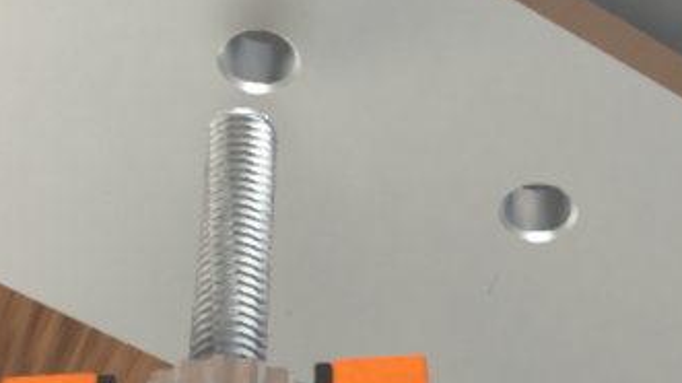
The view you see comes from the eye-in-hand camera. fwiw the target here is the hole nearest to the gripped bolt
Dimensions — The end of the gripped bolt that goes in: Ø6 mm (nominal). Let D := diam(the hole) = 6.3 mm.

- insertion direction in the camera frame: [0.01, -0.57, 0.82]
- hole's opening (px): [258, 61]

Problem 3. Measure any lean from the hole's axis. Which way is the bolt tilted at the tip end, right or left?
Left

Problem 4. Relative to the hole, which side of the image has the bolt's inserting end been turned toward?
Left
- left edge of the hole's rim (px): [222, 56]
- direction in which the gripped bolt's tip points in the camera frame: [-0.05, -0.57, 0.82]
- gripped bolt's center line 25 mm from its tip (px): [227, 359]

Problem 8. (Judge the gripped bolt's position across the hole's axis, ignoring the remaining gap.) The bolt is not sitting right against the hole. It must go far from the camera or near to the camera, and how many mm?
Near to the camera, by 2.9 mm.
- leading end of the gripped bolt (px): [242, 131]
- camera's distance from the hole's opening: 17.4 cm
